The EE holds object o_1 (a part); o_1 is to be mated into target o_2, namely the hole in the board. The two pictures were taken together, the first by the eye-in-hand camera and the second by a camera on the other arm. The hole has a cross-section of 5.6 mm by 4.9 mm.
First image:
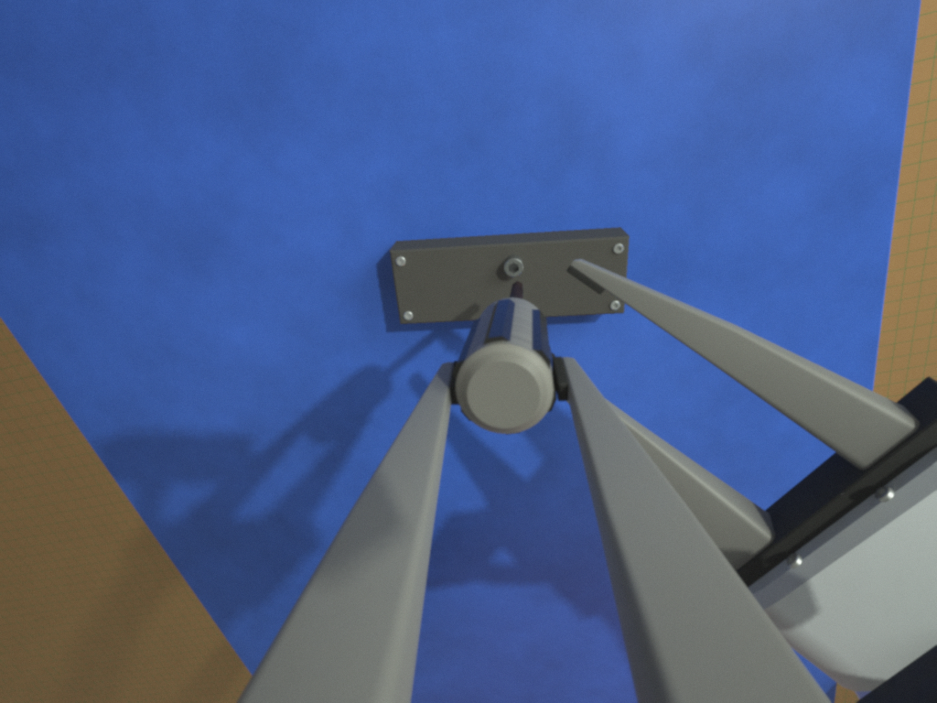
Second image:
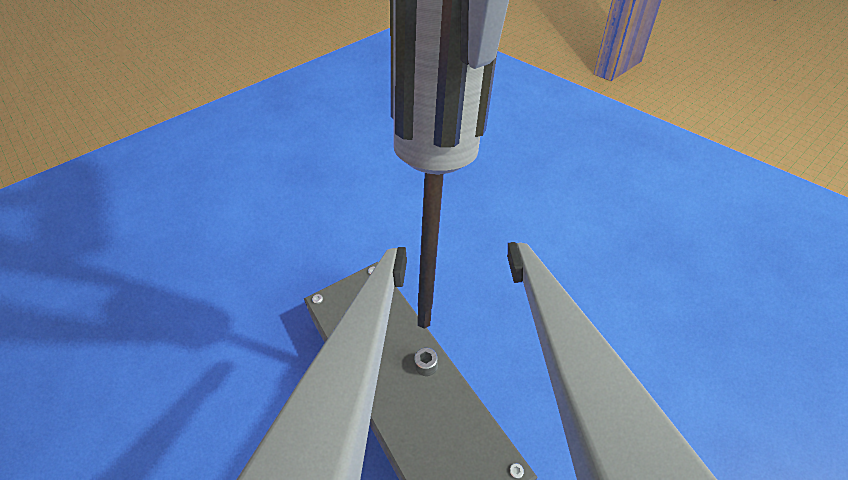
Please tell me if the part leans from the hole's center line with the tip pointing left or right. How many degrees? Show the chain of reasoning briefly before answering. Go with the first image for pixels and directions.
Tip at (517, 286)
50 mm back along its center line: (514, 314)
If it were straight, that would be at (522, 332)
The difference has a component of 6.9 px left
At about 2.79 px/mm, that's 6.9 / 2.79 = 2.5 mm
Its back end leans asin(2.5 / 50) = 3° that way, so its tip points right
Final answer: 3° right
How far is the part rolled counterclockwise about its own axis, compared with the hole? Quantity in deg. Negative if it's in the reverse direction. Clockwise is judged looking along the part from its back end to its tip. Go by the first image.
0
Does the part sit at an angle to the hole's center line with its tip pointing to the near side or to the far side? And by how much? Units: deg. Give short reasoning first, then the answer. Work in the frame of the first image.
Tip at (517, 286)
50 mm back along its center line: (514, 314)
If it were straight, that would be at (522, 332)
The difference has a component of 18.4 px to the near side
At about 2.55 px/mm, that's 18.4 / 2.55 = 7.2 mm
Its back end leans asin(7.2 / 50) = 8° that way, so its tip points to the far side
Final answer: 8° to the far side
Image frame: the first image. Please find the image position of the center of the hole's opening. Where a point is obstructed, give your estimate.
(513, 268)
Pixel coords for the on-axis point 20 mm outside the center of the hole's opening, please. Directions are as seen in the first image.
(515, 280)
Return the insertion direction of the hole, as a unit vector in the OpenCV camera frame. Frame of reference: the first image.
[0.05, -0.45, 0.89]
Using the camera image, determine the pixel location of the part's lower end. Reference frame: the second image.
(423, 323)
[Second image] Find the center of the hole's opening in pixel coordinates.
(425, 357)
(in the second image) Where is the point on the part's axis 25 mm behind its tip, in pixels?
(427, 275)
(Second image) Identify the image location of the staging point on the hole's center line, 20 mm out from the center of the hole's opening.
(423, 332)
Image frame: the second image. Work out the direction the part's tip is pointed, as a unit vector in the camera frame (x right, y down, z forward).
[-0.04, 0.76, 0.65]
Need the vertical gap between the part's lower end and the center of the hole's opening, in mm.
27.7
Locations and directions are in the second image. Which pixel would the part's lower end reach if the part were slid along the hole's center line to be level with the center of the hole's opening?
(426, 359)
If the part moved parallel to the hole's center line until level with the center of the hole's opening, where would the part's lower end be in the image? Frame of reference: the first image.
(515, 268)
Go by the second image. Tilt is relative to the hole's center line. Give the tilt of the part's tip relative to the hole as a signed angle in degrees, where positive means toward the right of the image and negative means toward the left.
-5°
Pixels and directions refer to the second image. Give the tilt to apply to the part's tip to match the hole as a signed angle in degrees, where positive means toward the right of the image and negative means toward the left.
+5°
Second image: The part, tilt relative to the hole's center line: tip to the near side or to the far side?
near side
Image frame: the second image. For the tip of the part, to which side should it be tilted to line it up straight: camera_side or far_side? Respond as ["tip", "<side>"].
["tip", "far_side"]
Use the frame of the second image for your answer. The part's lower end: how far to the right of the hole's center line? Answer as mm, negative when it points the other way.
0.3
